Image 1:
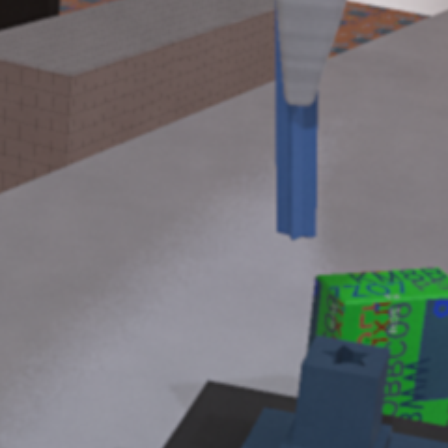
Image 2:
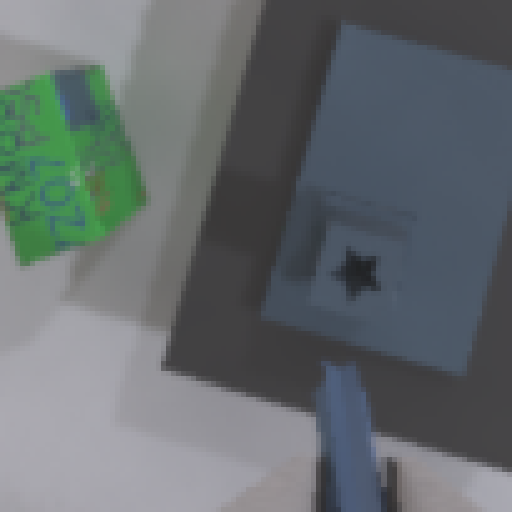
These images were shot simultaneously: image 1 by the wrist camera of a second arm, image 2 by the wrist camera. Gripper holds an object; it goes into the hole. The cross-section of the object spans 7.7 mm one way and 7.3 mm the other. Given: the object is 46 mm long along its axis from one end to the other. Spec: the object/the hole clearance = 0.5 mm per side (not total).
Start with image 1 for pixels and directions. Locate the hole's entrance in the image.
(346, 356)
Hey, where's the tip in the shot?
(298, 233)
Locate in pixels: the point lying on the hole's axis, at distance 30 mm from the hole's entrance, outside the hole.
(365, 204)
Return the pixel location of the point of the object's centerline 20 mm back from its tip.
(298, 130)
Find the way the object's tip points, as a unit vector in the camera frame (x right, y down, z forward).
[0.02, 0.89, 0.45]
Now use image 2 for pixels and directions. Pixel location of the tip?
(339, 382)
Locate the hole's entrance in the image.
(357, 273)
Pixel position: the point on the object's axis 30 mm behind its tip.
(353, 482)
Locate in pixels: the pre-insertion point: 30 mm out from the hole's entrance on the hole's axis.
(356, 319)
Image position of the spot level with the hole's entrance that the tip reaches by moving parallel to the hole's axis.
(342, 340)
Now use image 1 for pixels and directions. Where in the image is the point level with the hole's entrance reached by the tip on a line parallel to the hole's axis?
(286, 346)
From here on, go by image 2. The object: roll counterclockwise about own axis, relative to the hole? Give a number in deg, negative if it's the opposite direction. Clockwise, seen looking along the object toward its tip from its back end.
15
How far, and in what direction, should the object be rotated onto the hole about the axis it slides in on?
15 degrees clockwise
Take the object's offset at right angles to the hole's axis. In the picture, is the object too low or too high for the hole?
It's too low in the picture.
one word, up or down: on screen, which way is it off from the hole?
down
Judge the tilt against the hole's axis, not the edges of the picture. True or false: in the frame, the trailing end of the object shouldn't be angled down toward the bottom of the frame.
True
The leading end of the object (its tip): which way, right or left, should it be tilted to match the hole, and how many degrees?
Right, 4°
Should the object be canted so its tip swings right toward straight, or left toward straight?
Right
